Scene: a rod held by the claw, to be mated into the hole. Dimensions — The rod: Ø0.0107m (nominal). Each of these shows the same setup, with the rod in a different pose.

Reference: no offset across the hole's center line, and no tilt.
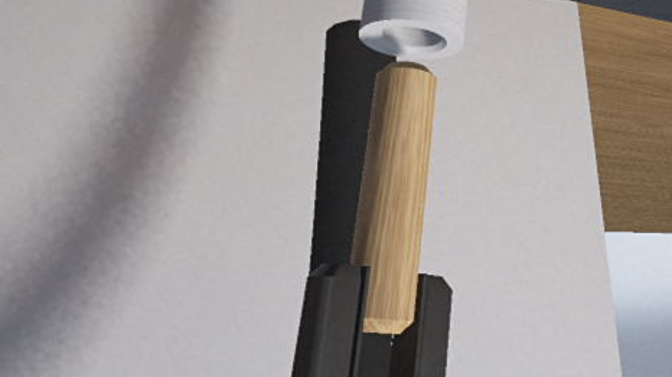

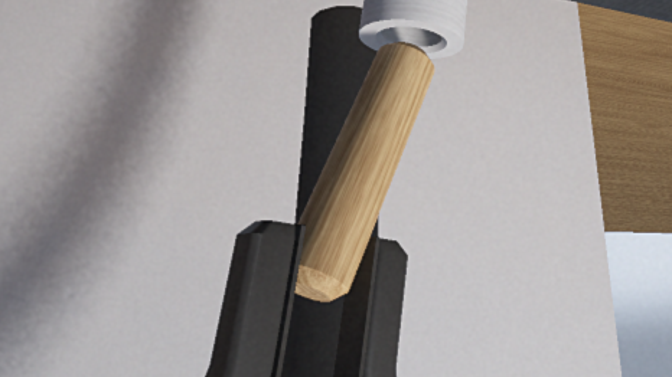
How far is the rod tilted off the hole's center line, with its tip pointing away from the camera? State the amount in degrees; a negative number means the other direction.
+12

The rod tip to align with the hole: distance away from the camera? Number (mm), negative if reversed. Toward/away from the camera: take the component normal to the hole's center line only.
0.0

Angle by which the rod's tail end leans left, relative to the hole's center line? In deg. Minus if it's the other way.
+14

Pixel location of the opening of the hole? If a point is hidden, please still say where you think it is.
(411, 40)

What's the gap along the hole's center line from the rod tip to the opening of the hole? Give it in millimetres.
2.6 mm

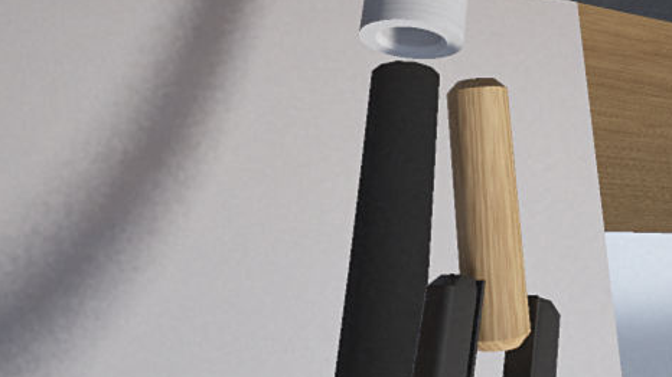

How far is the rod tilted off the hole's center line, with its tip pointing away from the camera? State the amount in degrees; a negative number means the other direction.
-10

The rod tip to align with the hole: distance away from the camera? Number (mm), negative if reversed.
+2.9

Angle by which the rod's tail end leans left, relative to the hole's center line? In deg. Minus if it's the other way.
-9

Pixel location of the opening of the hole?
(411, 40)

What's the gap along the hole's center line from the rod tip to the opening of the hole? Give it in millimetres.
7.6 mm

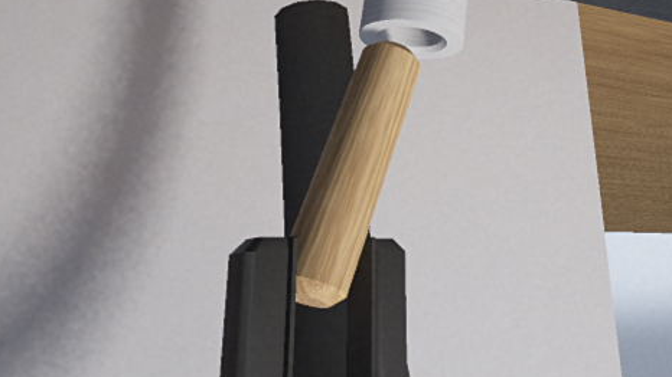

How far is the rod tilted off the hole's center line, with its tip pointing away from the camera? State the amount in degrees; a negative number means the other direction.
+9

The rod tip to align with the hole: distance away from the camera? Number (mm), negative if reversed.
+0.8

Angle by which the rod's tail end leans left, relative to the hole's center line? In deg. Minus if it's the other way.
+11

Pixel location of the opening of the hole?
(411, 40)

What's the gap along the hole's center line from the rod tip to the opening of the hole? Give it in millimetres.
2.8 mm

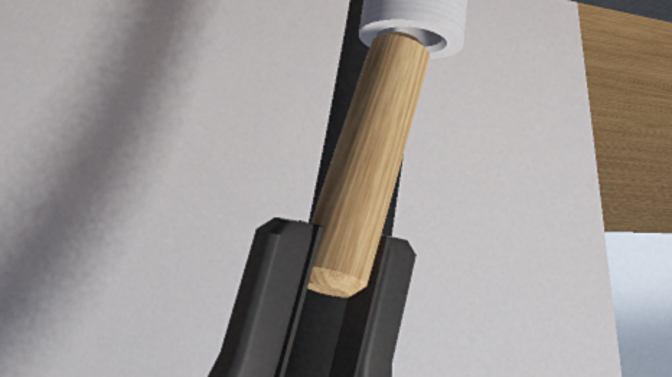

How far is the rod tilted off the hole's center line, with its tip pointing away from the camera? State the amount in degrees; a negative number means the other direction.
+7

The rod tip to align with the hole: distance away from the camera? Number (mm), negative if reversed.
+1.0

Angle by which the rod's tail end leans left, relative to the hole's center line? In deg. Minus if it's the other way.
+9

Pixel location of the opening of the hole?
(411, 40)

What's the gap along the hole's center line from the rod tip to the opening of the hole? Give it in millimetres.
0.8 mm

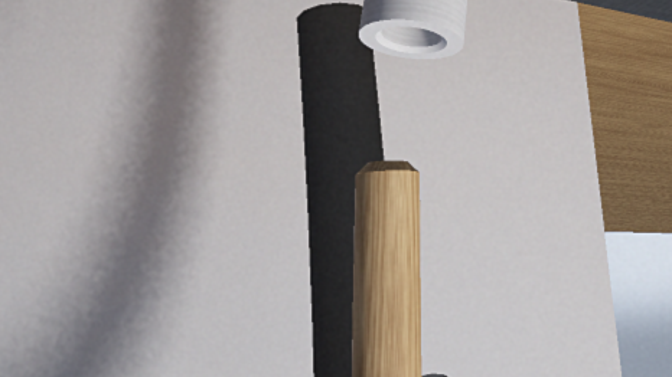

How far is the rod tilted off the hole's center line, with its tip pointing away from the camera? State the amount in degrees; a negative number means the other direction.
-5

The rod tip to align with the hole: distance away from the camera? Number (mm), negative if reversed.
-1.7

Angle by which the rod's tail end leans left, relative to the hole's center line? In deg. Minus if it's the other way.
-7

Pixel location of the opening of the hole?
(411, 40)

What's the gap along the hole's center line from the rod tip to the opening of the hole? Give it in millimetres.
22.0 mm

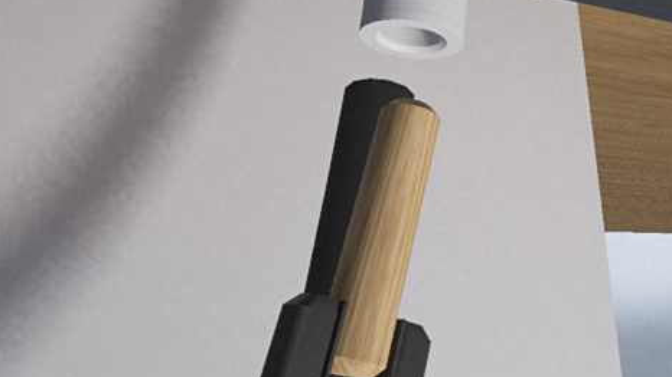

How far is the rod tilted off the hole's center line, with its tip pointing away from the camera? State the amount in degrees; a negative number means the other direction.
+6

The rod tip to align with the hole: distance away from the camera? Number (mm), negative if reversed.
-2.1

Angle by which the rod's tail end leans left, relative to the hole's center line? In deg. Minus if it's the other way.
+7

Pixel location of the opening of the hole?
(411, 40)

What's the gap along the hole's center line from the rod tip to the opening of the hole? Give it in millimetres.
11.7 mm

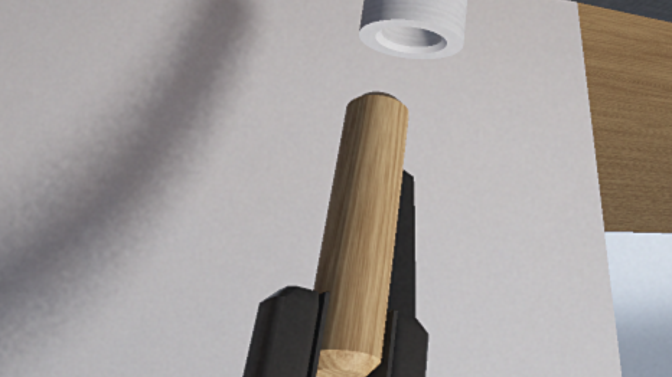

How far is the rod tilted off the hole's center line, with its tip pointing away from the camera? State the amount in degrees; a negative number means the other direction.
+15

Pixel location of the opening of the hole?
(411, 40)

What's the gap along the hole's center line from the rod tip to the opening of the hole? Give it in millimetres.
12.0 mm
